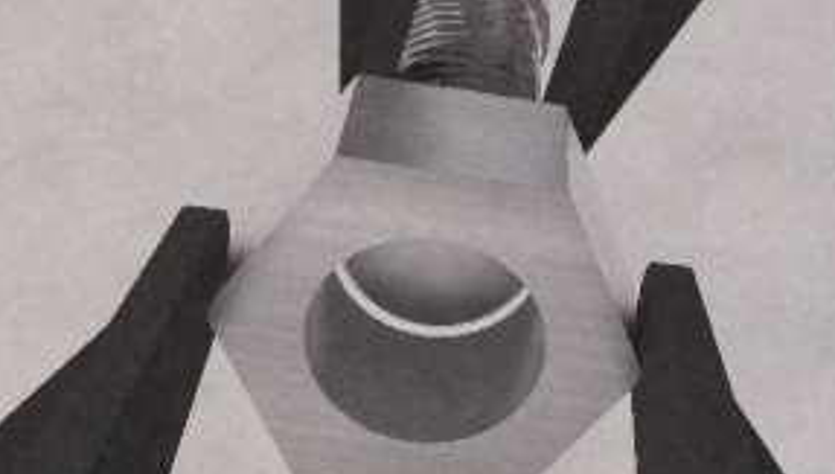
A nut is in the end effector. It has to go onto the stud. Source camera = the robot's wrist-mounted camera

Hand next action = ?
It's lined up and straight, so slide it straight on.
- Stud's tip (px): (437, 243)
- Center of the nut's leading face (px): (436, 244)
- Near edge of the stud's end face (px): (448, 156)
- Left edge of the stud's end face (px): (341, 231)
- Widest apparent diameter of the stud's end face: 193 px
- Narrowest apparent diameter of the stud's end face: 168 px
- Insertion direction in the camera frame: [0.03, -0.44, 0.90]
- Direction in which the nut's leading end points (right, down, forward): [0.03, -0.45, 0.89]

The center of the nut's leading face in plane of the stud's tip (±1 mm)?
Yes
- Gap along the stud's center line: 0.2 mm
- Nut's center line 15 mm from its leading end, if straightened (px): (428, 315)
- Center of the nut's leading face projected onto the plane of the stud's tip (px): (437, 244)
